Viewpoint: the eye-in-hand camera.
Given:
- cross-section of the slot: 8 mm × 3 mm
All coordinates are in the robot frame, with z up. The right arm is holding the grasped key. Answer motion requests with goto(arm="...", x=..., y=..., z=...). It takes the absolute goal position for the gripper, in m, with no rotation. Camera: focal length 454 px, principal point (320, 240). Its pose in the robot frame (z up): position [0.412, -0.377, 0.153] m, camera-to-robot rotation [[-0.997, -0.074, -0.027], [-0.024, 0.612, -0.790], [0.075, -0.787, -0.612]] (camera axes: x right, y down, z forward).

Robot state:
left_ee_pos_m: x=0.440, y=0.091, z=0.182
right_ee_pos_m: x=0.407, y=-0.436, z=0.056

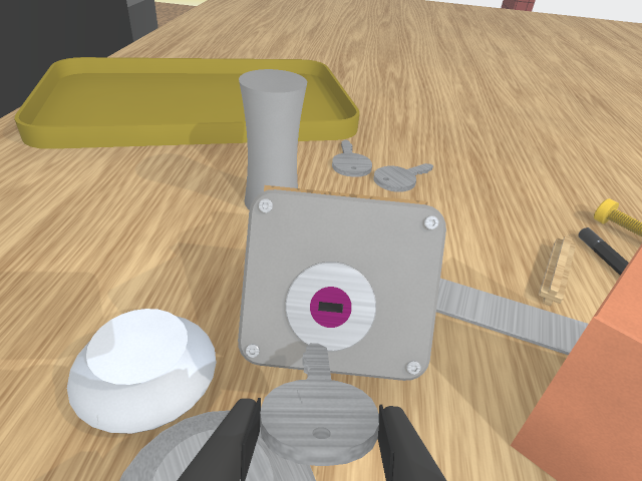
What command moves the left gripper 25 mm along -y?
goto(arm="left", x=0.440, y=0.066, z=0.182)
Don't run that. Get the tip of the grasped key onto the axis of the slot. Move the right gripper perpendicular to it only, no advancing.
goto(arm="right", x=0.403, y=-0.442, z=0.066)
